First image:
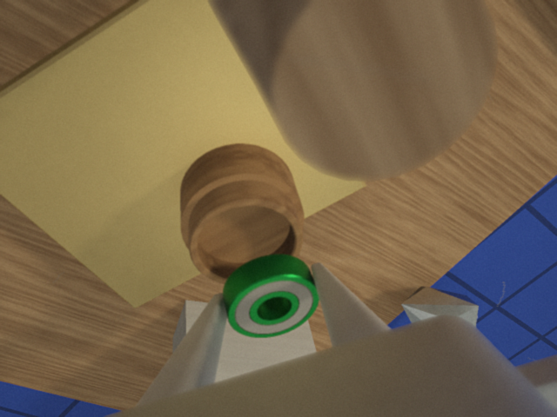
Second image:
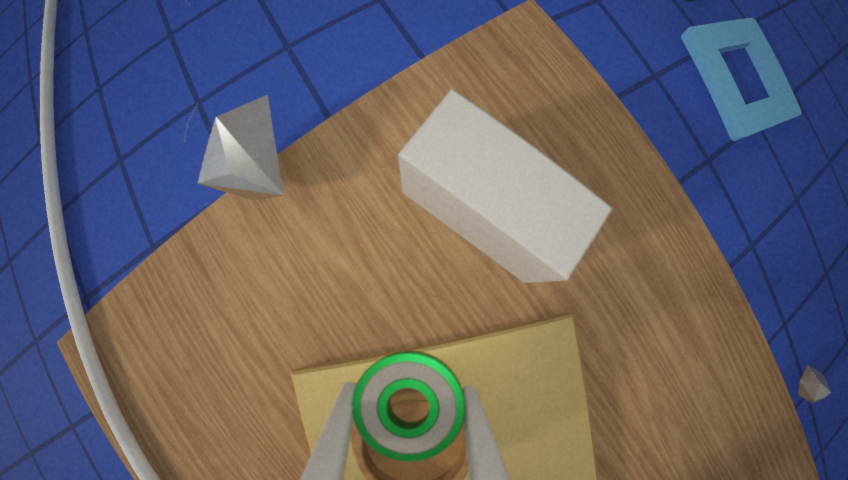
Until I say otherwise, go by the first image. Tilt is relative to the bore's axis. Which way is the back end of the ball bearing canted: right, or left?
It's canted right.
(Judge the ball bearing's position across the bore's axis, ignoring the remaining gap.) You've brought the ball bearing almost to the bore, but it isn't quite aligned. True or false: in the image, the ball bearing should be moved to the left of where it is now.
True
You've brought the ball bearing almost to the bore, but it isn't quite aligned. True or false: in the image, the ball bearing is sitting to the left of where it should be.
False
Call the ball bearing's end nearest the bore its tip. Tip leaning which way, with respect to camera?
Toward the camera.
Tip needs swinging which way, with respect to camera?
Away from the camera.
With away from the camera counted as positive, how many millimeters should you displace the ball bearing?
-13 mm
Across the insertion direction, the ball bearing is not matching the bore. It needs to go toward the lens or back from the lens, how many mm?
Toward the lens, 13 mm.
